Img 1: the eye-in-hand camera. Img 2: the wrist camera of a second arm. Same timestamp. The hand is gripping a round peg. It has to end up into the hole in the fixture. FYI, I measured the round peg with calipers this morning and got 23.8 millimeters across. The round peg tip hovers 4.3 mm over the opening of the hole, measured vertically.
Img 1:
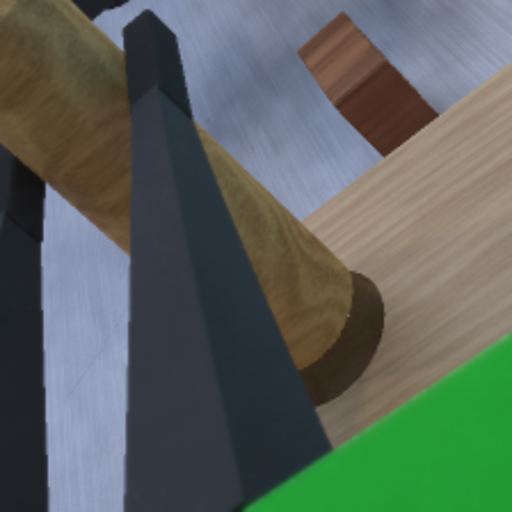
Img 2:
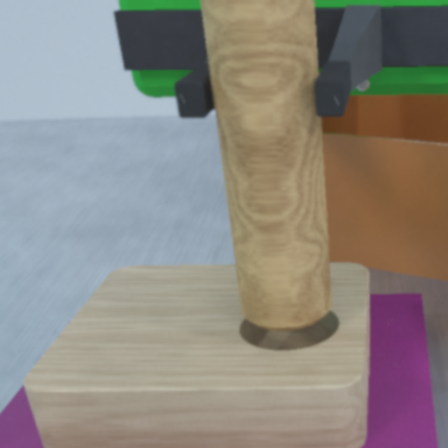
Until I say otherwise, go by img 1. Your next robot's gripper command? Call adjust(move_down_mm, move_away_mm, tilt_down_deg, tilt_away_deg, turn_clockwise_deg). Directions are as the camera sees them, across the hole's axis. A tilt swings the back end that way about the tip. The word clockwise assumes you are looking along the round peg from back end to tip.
adjust(0.4, -0.9, 0, 0, 0)
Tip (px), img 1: [303, 318]
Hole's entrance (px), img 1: [320, 336]
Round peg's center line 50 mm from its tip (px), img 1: [110, 140]
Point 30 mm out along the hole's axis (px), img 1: [208, 234]
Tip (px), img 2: [287, 312]
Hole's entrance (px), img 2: [289, 325]
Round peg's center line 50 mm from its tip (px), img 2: [269, 119]
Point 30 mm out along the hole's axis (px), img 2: [279, 219]
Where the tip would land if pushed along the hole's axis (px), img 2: [289, 326]
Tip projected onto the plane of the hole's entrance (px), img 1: [319, 333]
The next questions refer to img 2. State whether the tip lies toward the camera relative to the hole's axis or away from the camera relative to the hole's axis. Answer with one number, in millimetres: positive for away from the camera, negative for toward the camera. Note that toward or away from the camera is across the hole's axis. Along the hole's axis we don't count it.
-1
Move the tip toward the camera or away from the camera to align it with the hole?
Away
